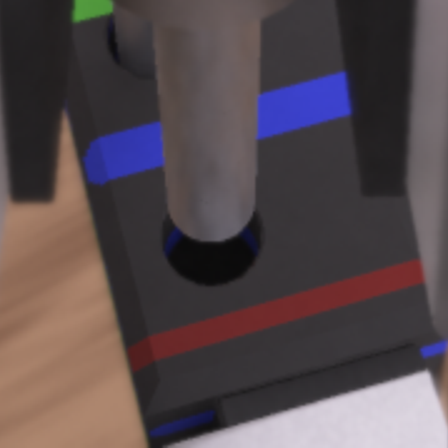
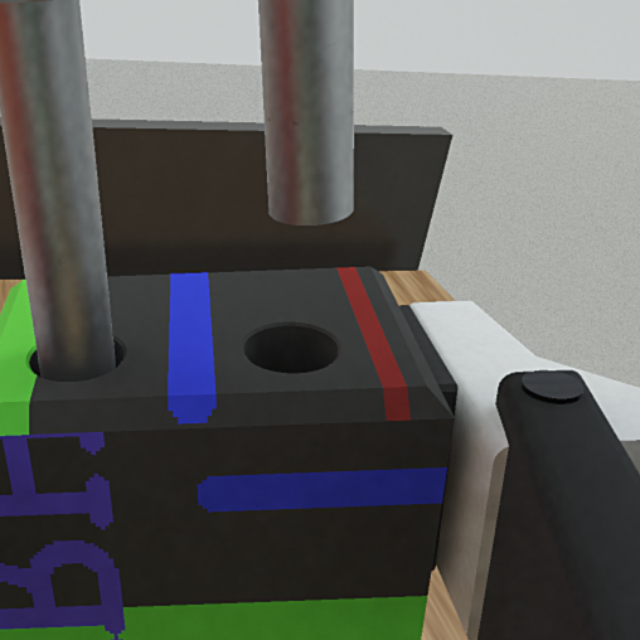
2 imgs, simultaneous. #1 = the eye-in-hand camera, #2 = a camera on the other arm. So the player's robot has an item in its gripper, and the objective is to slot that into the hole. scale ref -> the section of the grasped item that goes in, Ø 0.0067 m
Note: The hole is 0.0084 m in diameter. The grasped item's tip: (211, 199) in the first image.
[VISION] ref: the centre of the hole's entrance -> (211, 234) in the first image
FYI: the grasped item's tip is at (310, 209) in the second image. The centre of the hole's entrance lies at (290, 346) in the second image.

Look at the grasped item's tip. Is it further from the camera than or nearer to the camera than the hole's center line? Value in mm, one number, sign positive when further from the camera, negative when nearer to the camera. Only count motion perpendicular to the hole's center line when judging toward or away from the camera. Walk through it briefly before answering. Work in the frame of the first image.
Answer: The first image: tip at (211, 199), hole at (211, 234)
The second image: tip at (310, 209), hole at (290, 346)
Let g be the gap along the axis, d the offset away from the first image's camera, and s the offset to the right in the first image
s ≈ 0.1 mm
In the first image it looks 2.6 mm out along the axis: 0.3 g + 0.95 d = 2.6
In the second image it looks 11.0 mm out along the axis: 0.86 g + 0.06 d + 0.51 s = 11.0
Solving: g = 12.8 mm, d = -1.3 mm
Final answer: -1.3
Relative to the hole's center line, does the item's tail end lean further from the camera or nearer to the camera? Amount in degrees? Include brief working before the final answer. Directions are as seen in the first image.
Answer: If it were straight, the item would be seen about 19° from end-on
It's seen about 22° from end-on
Its tail end leans 22 - 19 = 3° further from the camera, so its tip points nearer to the camera
Final answer: further, 3°
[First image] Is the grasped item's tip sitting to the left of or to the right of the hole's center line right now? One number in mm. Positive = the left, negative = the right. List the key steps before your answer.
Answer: Tip at (211, 199), hole at (211, 234)
Gap along the axis ≈ 12.9 mm
Pushed straight in, it lands at (212, 250)
Its miss has a component of 0.7 px to the right
Scale that way ≈ 12.02 px/mm
Offset = 0.7 / 12.02 = 0.1 mm
Final answer: -0.1
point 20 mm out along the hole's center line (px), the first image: (209, 149)
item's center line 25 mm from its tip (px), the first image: (207, 49)
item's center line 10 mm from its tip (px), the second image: (307, 82)
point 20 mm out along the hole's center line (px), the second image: (297, 120)
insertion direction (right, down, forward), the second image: [0.03, 0.87, 0.50]
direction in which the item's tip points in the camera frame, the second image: [0.09, 0.87, 0.49]
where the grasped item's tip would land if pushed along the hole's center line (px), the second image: (305, 347)
